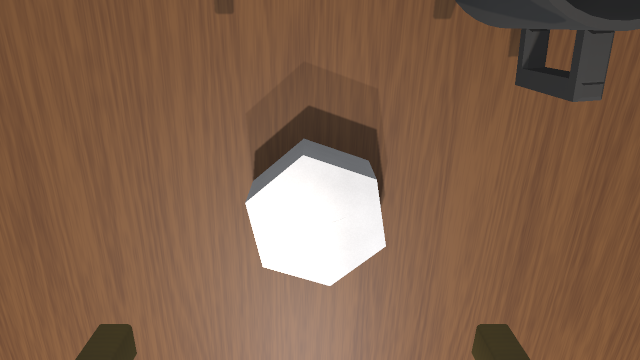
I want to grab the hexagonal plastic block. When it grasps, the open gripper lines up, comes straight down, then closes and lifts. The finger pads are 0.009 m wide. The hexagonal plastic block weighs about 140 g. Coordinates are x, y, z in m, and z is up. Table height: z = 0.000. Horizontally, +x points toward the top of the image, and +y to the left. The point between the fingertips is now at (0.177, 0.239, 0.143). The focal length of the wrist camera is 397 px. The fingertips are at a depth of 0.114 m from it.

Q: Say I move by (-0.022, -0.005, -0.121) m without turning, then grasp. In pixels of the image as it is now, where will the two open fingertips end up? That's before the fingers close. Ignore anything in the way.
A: (233, 216) and (397, 217)

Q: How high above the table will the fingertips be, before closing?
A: 0.022 m

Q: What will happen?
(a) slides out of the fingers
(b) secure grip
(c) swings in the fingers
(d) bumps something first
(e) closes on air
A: b
